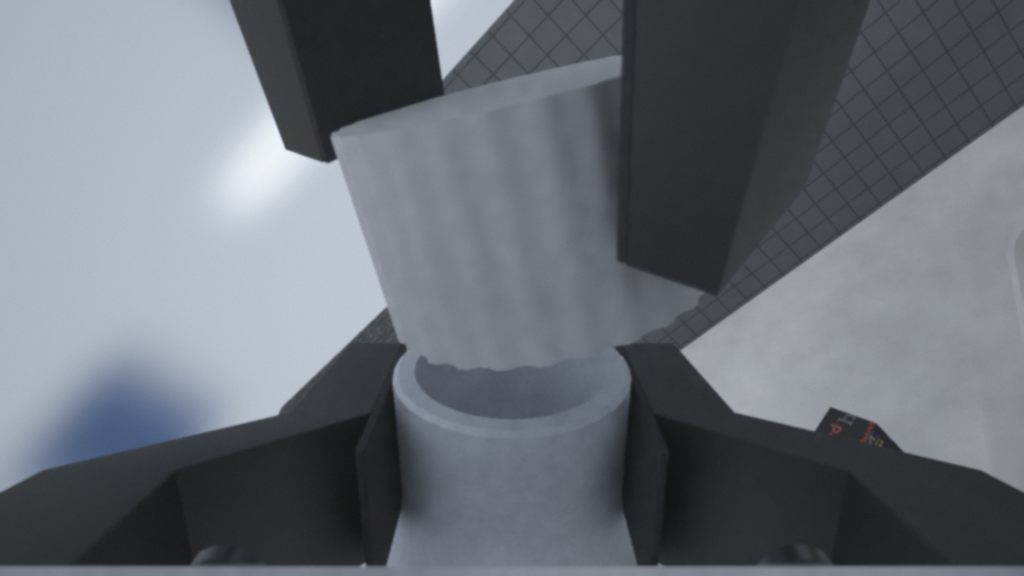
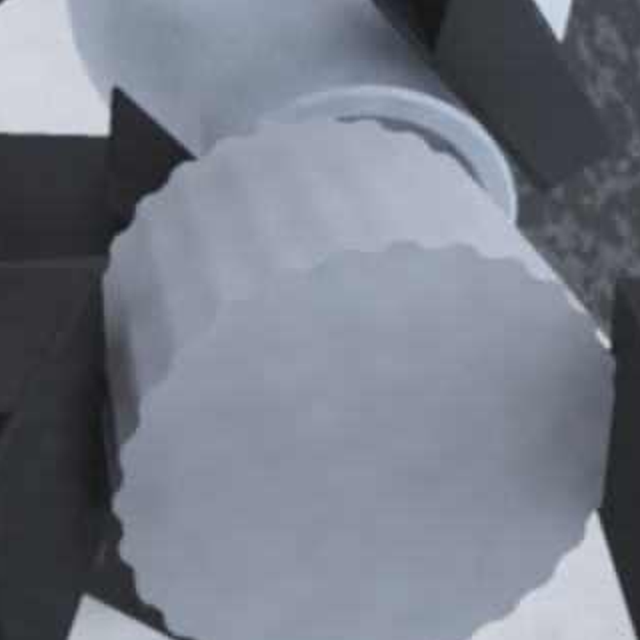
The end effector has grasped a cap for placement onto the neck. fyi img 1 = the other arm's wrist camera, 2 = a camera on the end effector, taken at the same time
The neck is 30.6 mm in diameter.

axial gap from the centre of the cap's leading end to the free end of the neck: 12.3 mm
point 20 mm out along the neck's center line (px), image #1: (512, 215)
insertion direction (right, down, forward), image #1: [0.00, 0.93, 0.37]
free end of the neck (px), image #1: (512, 364)
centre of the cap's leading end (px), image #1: (550, 285)
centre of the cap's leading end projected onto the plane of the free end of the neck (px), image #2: (301, 233)
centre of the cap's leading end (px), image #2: (308, 315)
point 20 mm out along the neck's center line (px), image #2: (381, 369)
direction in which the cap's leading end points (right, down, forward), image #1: [0.22, 0.90, 0.36]

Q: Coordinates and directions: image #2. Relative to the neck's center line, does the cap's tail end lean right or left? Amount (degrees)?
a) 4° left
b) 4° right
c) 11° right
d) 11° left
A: c

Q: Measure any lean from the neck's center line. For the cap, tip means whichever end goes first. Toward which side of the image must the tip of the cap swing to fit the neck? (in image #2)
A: Right

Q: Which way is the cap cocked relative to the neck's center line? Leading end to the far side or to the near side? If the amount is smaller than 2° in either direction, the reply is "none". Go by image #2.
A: far side

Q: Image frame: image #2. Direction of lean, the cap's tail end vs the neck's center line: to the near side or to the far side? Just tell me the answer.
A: near side
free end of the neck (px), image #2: (359, 228)
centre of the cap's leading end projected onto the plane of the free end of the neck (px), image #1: (548, 377)
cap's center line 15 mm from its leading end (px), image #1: (523, 161)
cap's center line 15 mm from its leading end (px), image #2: (352, 414)
